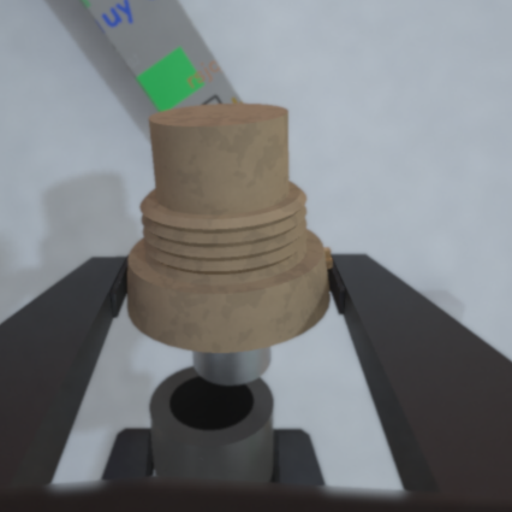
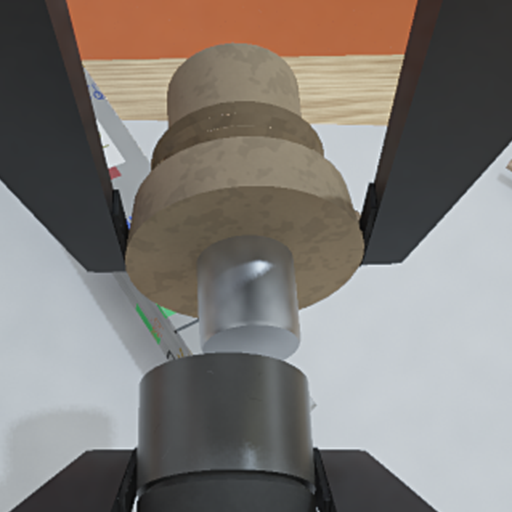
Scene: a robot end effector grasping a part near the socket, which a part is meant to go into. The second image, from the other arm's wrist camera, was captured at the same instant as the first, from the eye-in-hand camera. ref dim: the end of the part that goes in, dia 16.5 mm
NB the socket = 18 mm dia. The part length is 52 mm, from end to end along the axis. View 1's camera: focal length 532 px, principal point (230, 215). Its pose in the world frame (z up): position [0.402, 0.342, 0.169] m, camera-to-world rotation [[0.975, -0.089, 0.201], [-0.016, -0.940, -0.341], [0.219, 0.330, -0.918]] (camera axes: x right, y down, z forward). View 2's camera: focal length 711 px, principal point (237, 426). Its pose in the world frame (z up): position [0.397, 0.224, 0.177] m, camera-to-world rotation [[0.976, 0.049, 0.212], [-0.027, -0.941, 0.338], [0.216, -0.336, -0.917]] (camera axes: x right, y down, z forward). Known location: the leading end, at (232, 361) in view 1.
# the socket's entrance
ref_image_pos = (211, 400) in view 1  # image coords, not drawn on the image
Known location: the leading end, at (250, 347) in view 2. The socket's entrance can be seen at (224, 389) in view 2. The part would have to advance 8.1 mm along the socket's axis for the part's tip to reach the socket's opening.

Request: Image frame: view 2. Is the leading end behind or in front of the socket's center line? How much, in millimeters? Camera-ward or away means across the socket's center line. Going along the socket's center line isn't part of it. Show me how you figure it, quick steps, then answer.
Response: View 2: leading end at (250, 347), socket at (224, 389)
View 1: leading end at (232, 361), socket at (211, 400)
Let g be the gap along the axis, d the offset away from view 2's camera, and s the offset to the right in view 2
s ≈ 4.5 mm
In view 2 it looks 6.6 mm out along the axis: 0.92 g - 0.39 d + 0.01 s = 6.6
In view 1 it looks 7.5 mm out along the axis: 0.78 g + 0.63 d - 0.04 s = 7.5
Solving: g = 8.1 mm, d = 2.2 mm
Final answer: 2.2 mm behind
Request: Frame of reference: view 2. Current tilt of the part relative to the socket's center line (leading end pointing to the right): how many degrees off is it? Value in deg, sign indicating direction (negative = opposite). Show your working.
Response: Leading end at (250, 347)
50 mm back along its center line: (233, 106)
If it were straight, that would be at (241, 106)
The difference has a component of 8.6 px to the left
At about 5.36 px/mm, that's 8.6 / 5.36 = 1.6 mm
Its tail end leans asin(1.6 / 50) = 2° that way, so its leading end points to the right
Final answer: 2
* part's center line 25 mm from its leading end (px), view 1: (226, 252)
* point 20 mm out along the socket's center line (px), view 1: (208, 317)
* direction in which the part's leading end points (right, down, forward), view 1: [0.05, 0.94, 0.34]
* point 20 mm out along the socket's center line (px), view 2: (221, 277)
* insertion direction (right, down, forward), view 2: [0.03, 0.94, -0.34]
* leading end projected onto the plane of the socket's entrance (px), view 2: (252, 393)
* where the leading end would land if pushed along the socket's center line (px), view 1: (232, 393)
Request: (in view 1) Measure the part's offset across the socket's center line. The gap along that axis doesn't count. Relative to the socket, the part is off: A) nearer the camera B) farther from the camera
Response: B
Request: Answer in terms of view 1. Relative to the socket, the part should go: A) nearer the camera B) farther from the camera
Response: A
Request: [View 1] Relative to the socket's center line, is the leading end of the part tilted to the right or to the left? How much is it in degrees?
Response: 2° right
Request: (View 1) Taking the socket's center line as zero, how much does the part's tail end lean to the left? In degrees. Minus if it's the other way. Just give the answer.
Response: 2
